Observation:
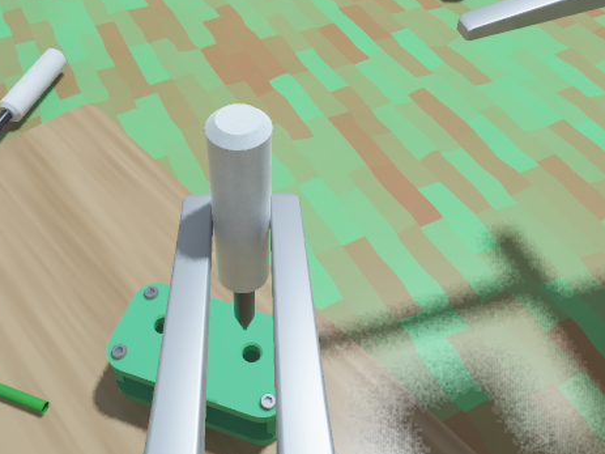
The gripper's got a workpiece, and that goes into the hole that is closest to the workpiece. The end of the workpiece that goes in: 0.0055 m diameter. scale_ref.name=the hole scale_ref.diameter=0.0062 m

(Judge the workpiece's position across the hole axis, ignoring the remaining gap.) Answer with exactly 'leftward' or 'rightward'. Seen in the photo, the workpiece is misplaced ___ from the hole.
leftward

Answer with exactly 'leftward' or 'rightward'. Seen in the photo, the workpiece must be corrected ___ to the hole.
rightward

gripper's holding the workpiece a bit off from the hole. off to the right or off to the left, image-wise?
to the left

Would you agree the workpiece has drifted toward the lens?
Yes

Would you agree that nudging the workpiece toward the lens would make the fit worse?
Yes

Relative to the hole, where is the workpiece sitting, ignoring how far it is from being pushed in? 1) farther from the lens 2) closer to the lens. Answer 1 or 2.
2
